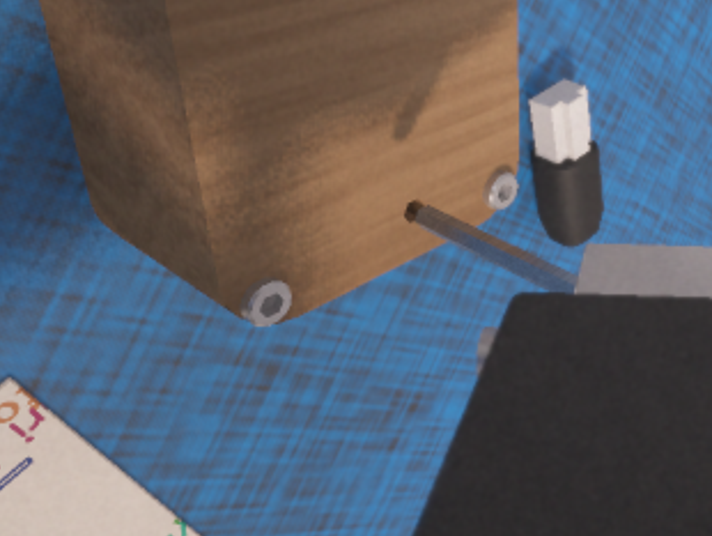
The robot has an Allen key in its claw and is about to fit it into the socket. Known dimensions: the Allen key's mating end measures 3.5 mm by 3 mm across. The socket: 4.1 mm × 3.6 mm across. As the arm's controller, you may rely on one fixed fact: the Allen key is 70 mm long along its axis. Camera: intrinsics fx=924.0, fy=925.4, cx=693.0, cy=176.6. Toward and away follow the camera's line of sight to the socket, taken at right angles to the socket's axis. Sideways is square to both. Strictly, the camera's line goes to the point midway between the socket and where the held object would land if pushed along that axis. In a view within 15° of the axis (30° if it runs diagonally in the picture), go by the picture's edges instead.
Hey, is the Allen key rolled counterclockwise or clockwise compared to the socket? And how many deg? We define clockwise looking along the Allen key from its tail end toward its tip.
Unclear from this view: somewhere between 9° clockwise and 26° counterclockwise. A closer look or another angle would help.

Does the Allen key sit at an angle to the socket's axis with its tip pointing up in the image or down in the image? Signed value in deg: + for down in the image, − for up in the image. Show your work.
Tip at (423, 215)
20 mm back along its center line: (526, 265)
If it were straight, that would be at (526, 267)
The difference has a component of 1.6 px up in the image
At about 7.75 px/mm, that's 1.6 / 7.75 = 0.2 mm
Its tail end leans asin(0.2 / 20) = 1° that way, so its tip points down in the image
Final answer: +1

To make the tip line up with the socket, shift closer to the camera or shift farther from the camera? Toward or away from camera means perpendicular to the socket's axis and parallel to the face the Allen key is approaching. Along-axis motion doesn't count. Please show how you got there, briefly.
Tip at (423, 215), socket at (414, 210)
Gap along the axis ≈ 11.8 mm
Pushed straight in, it lands at (369, 188)
Its miss has a component of 50.7 px closer to the camera
Scale that way ≈ 4.77 px/mm
Offset = 50.7 / 4.77 = 10.6 mm
Final answer: farther

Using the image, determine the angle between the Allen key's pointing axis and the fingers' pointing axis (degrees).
55

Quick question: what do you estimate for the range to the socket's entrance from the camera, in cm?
15.2 cm

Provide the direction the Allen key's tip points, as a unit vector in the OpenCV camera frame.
[-0.82, -0.31, 0.49]
